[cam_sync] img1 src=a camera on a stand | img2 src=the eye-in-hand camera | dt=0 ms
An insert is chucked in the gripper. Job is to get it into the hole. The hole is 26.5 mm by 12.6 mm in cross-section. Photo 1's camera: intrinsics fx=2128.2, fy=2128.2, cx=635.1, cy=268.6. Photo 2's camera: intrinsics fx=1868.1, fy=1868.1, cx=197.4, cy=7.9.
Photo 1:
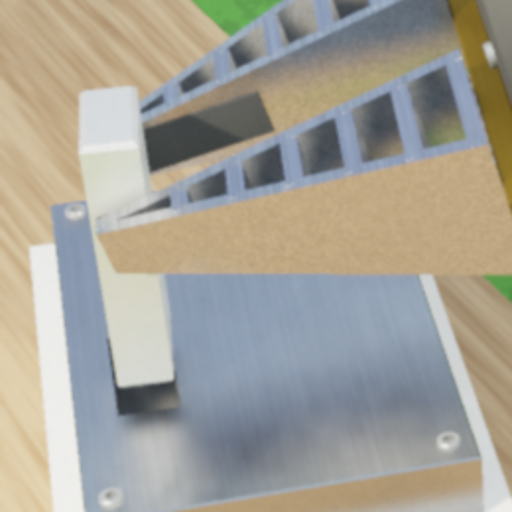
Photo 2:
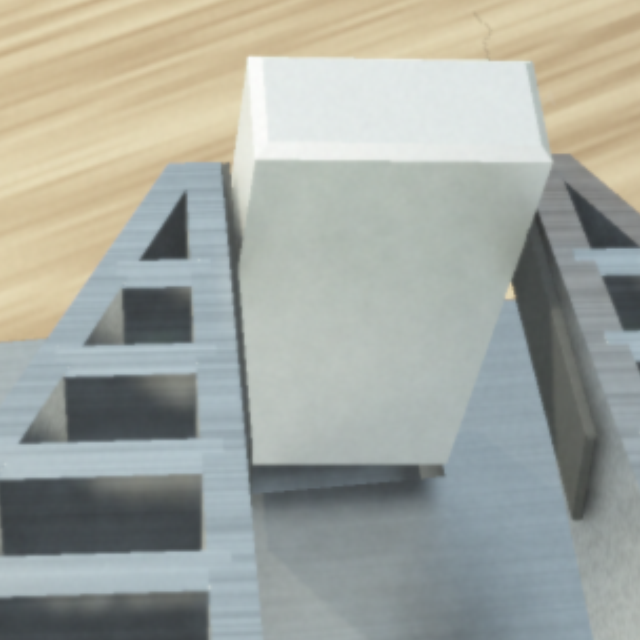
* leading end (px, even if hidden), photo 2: (322, 422)
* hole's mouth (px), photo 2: (313, 433)
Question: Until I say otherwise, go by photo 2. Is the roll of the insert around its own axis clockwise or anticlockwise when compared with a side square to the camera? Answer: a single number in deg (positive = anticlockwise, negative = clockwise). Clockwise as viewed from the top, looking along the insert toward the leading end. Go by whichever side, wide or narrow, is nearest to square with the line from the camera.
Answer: 17
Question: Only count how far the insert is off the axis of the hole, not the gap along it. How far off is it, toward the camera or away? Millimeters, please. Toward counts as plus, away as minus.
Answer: +0.7 mm
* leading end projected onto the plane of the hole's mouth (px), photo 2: (320, 440)
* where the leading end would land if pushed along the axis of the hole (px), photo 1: (147, 369)
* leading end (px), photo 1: (145, 352)
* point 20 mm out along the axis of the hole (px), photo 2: (324, 338)
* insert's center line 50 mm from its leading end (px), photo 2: (391, 135)
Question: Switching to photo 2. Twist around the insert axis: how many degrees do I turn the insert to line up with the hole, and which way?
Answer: 4°, counterclockwise
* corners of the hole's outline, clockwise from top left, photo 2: (185, 392), (424, 371), (445, 476), (196, 498)
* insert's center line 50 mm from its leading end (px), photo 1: (111, 137)
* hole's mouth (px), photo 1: (143, 371)
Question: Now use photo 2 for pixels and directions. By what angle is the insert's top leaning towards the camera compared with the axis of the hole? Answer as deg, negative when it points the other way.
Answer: -1
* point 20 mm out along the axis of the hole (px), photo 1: (131, 292)
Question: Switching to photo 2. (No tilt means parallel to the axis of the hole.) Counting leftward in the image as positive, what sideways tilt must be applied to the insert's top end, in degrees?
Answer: 3°
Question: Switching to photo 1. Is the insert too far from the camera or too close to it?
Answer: Too far from the camera, by 0.7 mm.
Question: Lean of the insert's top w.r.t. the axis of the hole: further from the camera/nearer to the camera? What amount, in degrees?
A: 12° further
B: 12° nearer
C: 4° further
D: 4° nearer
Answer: C
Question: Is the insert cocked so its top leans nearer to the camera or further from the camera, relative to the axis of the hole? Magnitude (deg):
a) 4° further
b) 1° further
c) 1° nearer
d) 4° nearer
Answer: a
